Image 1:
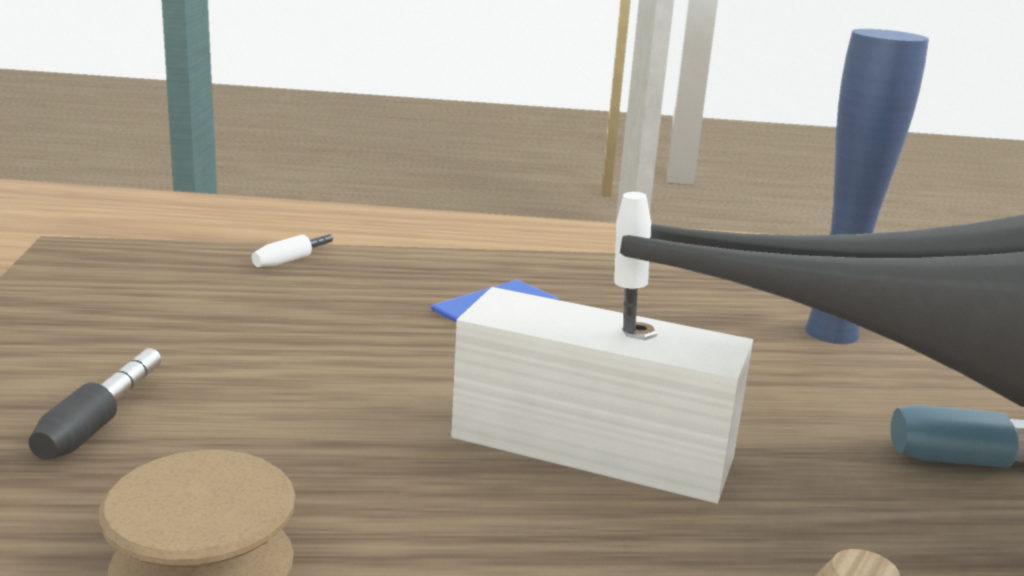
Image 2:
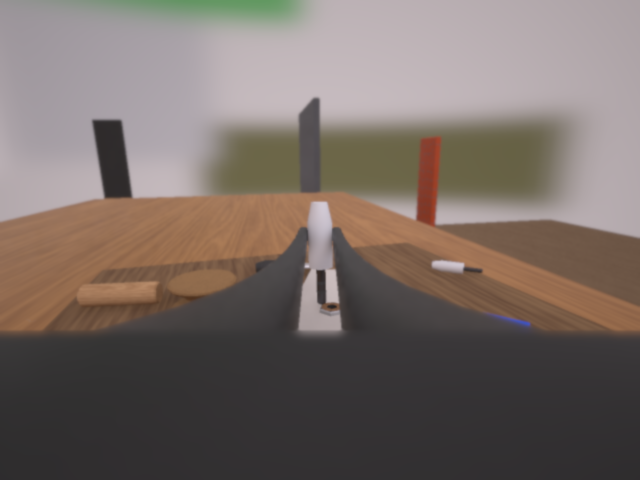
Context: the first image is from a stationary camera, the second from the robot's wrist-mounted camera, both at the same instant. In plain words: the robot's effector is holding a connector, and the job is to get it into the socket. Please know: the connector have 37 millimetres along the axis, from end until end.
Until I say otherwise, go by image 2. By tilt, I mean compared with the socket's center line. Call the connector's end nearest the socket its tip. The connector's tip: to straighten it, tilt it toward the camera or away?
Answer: Away, by 3.7°.
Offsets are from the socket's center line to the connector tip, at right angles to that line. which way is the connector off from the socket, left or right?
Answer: left
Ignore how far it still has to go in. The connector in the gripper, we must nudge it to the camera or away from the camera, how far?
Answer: To the camera, 2.5 mm.
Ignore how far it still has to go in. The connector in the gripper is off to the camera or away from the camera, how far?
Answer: Away from the camera, 2.5 mm.
